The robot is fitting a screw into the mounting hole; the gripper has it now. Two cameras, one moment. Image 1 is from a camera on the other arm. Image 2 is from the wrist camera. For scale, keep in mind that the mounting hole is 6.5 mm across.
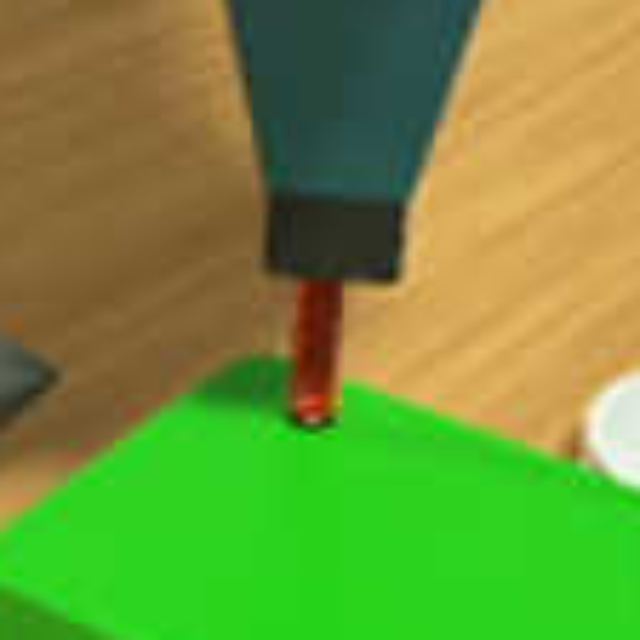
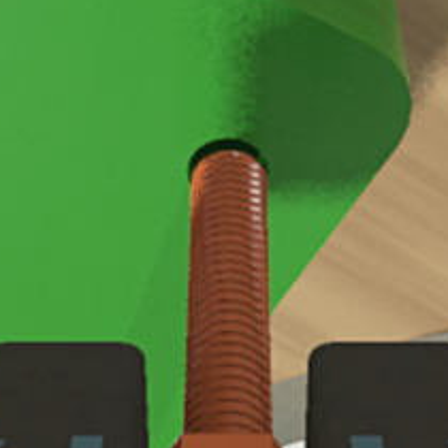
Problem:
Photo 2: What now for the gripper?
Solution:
It's lined up and straight, so push it straight in.
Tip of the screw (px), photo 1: (310, 408)
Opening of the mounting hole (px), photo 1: (310, 416)
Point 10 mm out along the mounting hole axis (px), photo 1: (315, 347)
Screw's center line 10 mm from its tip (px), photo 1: (316, 338)
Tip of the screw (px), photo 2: (229, 180)
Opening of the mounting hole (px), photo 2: (227, 171)
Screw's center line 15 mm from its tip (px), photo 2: (228, 301)
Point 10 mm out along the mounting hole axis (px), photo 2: (227, 248)
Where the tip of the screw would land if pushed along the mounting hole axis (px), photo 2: (229, 172)
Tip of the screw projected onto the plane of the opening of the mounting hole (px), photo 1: (310, 416)
